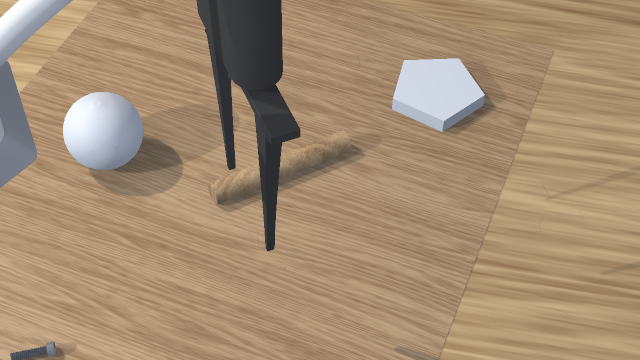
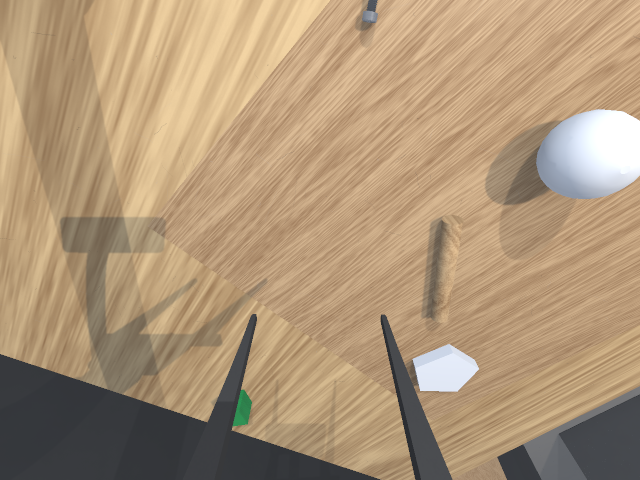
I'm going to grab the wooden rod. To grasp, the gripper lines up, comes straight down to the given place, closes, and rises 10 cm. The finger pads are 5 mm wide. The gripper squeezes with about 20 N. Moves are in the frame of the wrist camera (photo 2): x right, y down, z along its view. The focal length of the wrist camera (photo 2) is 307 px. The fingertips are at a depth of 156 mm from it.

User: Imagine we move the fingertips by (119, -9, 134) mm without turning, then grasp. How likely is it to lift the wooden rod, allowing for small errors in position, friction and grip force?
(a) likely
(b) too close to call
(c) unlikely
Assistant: a
